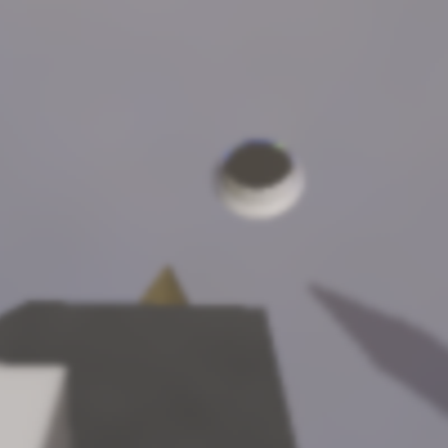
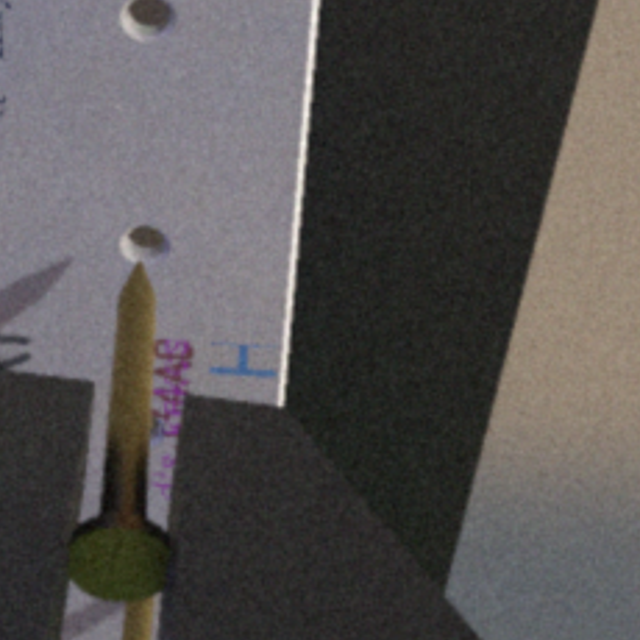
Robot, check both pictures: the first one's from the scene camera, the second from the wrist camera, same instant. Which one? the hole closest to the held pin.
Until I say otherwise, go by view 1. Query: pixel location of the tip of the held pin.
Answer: [167, 269]
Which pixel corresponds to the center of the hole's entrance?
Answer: [258, 178]
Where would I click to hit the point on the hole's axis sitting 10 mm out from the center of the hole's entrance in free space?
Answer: [255, 302]
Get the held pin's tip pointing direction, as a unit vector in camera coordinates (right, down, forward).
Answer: [-0.11, -0.35, 0.93]
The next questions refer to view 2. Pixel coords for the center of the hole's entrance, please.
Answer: [145, 245]
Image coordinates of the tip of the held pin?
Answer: [139, 262]
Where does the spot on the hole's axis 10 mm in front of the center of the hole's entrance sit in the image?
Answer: [135, 331]
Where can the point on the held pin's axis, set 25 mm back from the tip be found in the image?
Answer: [120, 546]
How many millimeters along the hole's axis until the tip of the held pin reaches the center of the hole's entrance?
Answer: 6.7 mm
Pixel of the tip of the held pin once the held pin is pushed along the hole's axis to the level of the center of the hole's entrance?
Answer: [146, 207]
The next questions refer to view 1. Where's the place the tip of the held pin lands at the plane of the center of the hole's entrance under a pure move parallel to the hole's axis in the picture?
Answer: [172, 187]
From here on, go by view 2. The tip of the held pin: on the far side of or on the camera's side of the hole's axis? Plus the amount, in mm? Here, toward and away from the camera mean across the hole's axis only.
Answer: camera's side, 3.9 mm
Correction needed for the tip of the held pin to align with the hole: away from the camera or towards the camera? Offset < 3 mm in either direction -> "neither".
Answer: away
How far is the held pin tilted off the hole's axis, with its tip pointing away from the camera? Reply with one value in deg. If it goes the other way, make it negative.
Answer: 1
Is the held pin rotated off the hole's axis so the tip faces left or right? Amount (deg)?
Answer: left, 2°
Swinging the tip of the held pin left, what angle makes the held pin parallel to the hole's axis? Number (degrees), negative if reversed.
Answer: -2
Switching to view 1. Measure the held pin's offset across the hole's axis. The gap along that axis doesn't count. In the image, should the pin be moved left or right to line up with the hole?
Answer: Right
